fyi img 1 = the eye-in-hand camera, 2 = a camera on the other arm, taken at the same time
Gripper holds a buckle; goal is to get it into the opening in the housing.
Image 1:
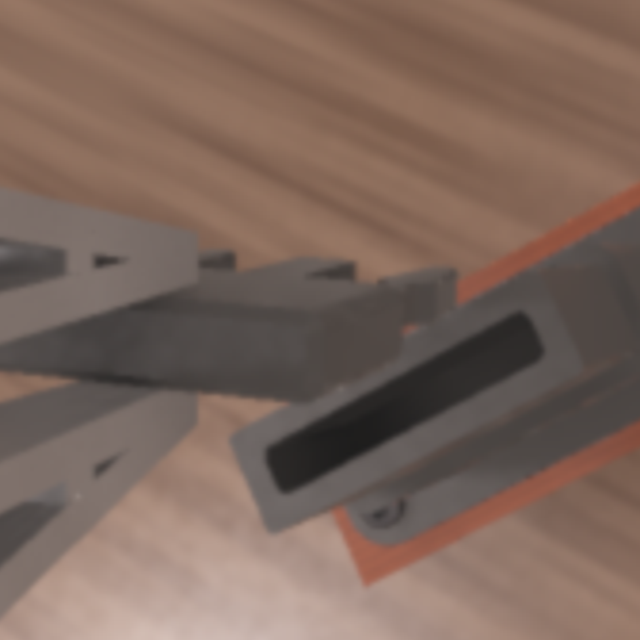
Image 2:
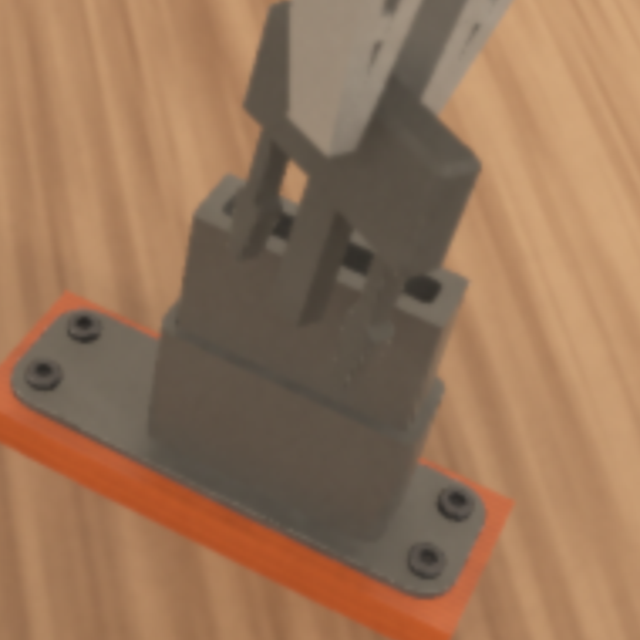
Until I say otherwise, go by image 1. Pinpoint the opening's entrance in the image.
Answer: (401, 404)
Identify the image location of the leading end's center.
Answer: (330, 277)
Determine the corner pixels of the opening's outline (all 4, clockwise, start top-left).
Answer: (260, 450), (524, 306), (548, 356), (281, 499)
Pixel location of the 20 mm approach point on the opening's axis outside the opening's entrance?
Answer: (305, 433)
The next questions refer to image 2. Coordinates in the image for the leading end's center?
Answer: (294, 311)
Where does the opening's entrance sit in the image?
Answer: (331, 247)
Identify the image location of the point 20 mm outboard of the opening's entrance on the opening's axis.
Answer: (360, 130)
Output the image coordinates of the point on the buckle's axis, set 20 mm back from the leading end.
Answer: (335, 189)
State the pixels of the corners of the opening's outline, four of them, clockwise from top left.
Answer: (236, 190), (445, 283), (431, 306), (218, 211)
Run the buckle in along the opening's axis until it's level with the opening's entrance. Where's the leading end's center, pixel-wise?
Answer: (294, 313)
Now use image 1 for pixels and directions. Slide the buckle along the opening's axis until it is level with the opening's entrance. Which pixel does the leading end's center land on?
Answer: (332, 277)
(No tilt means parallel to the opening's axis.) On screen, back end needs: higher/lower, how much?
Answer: Higher, 5°
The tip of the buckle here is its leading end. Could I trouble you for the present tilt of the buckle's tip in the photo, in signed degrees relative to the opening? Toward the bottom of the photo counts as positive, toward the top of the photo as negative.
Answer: -5°
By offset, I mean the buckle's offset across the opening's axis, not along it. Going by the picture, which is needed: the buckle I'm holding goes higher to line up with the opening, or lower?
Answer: lower
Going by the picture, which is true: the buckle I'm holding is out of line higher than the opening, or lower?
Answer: higher
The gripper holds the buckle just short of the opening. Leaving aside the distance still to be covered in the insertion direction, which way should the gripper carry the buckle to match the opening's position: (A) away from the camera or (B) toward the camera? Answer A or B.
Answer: B
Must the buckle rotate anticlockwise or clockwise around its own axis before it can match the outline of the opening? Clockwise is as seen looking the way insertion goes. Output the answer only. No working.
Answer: anticlockwise
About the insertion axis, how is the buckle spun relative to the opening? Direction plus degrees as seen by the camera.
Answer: CW 31°
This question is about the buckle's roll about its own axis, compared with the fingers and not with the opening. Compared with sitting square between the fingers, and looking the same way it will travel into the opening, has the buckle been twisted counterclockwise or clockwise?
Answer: clockwise
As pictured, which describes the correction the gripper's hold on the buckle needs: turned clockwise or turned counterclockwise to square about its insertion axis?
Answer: It needs to be turned counterclockwise.
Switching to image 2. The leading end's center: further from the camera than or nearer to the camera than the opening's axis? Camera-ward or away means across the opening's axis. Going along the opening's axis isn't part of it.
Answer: nearer
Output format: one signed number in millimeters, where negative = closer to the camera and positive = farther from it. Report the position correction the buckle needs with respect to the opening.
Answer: 14.2
